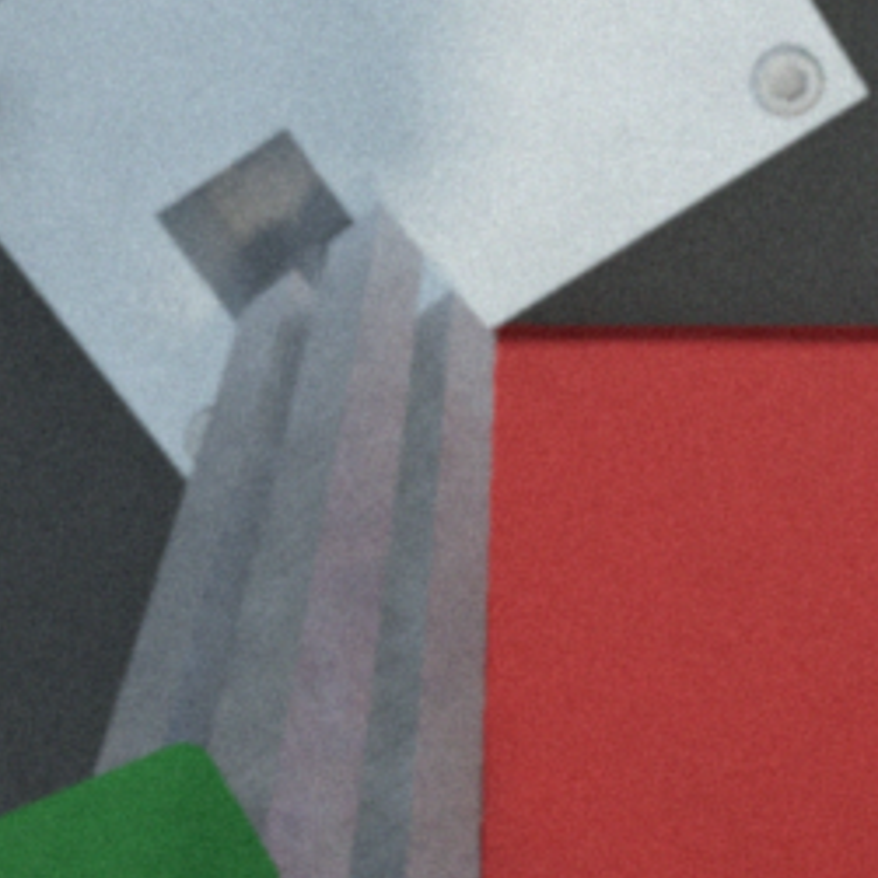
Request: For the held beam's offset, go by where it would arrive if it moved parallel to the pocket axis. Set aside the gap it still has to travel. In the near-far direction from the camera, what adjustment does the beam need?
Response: Move it farther from the camera.
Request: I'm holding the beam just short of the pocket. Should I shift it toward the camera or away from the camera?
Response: I should shift it away from the camera.
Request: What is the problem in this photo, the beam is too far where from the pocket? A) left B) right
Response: B
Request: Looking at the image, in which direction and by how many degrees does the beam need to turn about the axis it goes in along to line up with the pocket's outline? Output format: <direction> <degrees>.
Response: clockwise 5
